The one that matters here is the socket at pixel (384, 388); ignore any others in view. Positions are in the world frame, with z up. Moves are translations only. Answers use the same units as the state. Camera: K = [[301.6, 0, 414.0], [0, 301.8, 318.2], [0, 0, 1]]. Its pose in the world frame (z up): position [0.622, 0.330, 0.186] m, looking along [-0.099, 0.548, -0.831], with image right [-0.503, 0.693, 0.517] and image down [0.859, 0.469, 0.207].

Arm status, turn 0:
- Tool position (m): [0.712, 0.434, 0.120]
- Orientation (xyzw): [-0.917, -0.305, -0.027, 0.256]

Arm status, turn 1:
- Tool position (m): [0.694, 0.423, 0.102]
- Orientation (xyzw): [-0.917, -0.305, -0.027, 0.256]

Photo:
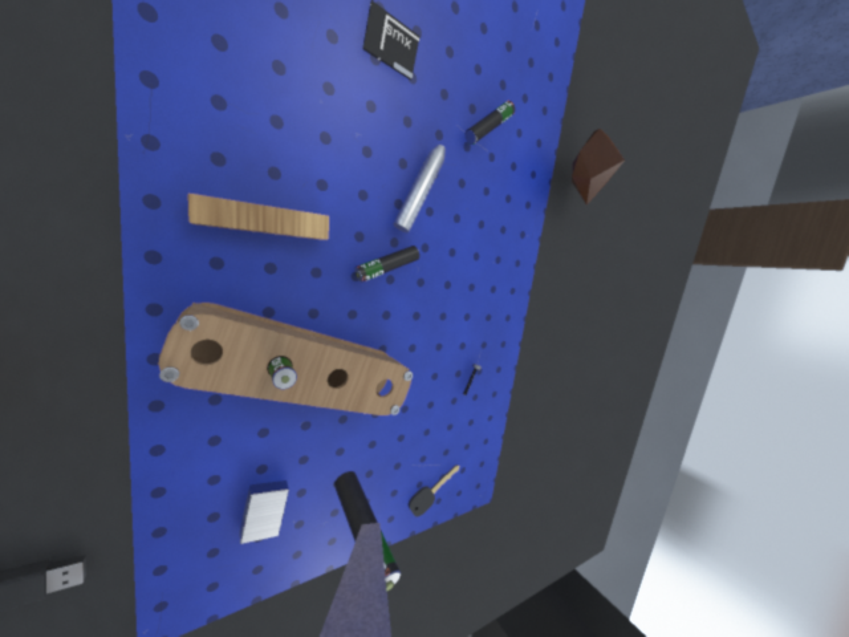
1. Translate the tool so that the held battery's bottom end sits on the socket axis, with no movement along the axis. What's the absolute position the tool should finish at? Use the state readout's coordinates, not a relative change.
[0.656, 0.444, 0.102]
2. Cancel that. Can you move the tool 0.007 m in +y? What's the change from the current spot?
[0.000, 0.007, 0.000]
